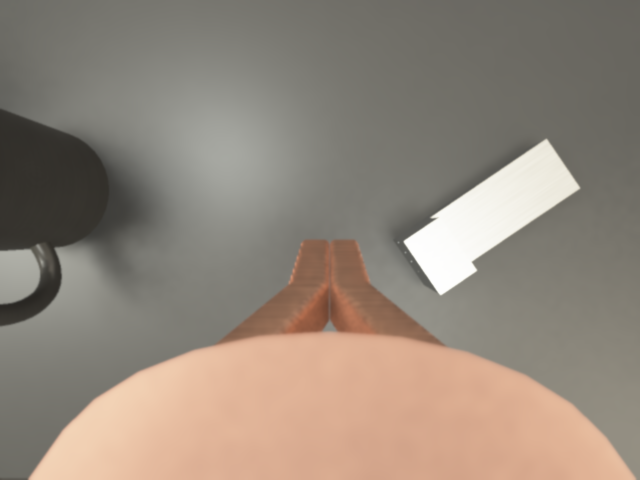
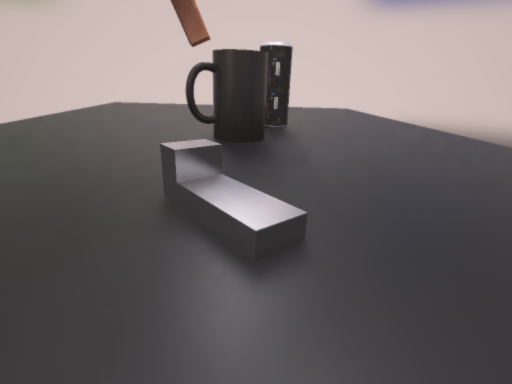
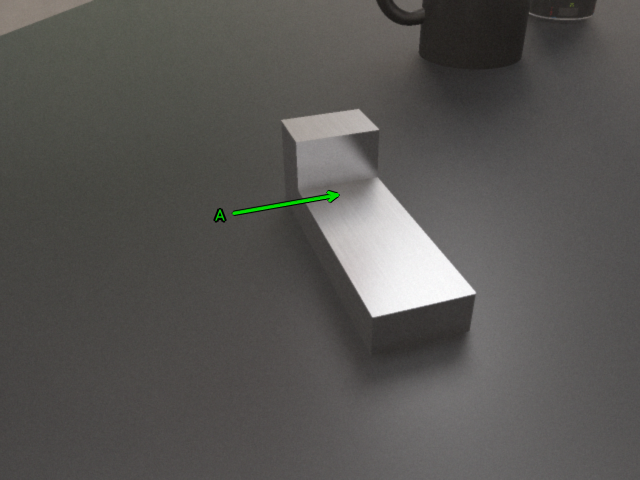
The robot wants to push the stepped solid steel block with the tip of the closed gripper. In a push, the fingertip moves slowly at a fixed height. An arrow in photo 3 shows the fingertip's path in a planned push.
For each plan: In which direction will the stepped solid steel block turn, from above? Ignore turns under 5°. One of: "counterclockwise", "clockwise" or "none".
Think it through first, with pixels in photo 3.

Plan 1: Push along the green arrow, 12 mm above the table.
Center of mass: (355, 215)
Path: (233, 213) to (336, 195)
Looking along the push, its line passes 17 mm left of the center of mass.
Pushing on the left turns it clockwise.
Answer: clockwise
